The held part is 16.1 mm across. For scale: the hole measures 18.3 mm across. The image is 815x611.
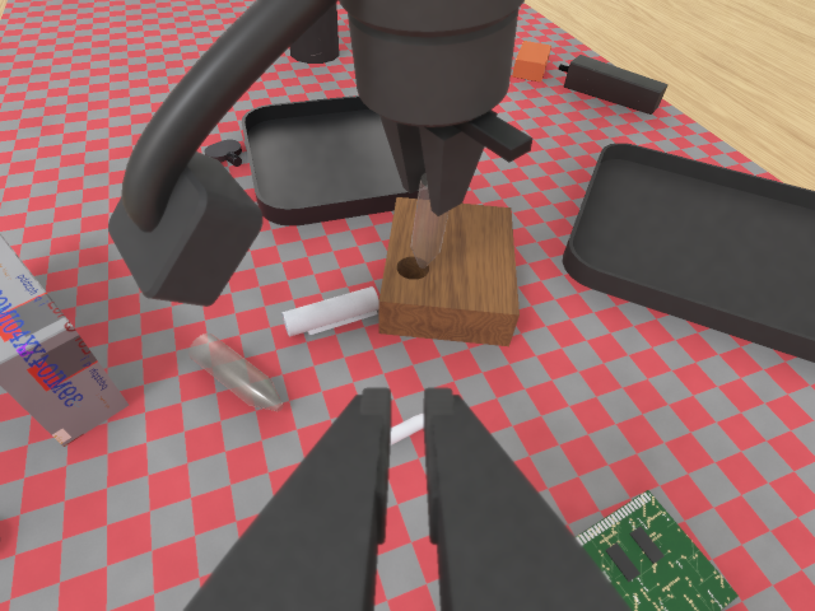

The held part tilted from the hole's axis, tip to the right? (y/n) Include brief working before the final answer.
Tip at (422, 265)
30 mm back along its center line: (429, 224)
If it were straight, that would be at (426, 222)
The difference has a component of 3.5 px to the right
At about 1.98 px/mm, that's 3.5 / 1.98 = 1.8 mm
Its upper end leans asin(1.8 / 30) = 3° that way, so its tip points to the left
Final answer: no
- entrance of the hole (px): (413, 267)
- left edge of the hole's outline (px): (396, 266)
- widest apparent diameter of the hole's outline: 33 px
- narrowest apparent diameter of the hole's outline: 23 px
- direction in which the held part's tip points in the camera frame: [-0.10, 0.62, 0.78]
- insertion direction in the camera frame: [-0.05, 0.66, 0.75]
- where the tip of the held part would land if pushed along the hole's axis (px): (421, 269)
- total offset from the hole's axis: 5.1 mm
